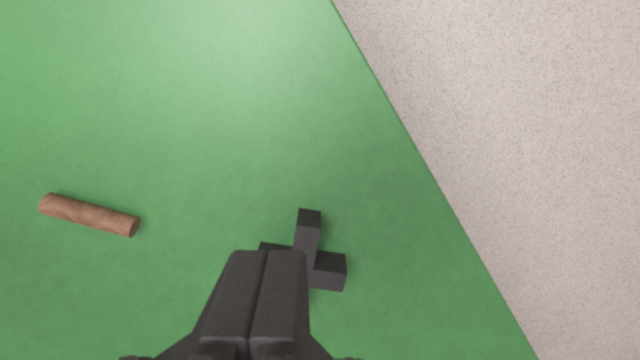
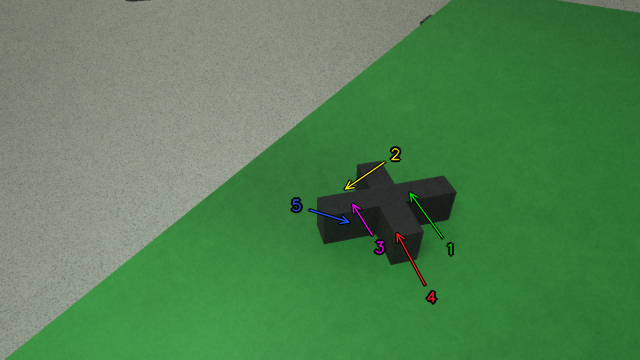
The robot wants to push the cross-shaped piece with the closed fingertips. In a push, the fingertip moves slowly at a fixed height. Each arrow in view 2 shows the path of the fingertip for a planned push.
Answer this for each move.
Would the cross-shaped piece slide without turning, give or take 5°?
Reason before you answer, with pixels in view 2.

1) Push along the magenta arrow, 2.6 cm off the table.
Center of mass: (385, 209)
Path: (372, 235) to (352, 204)
Looking along the push, its line passes 2.8 cm left of the center of mass.
Pushing on the left turns it clockwise.
Answer: No
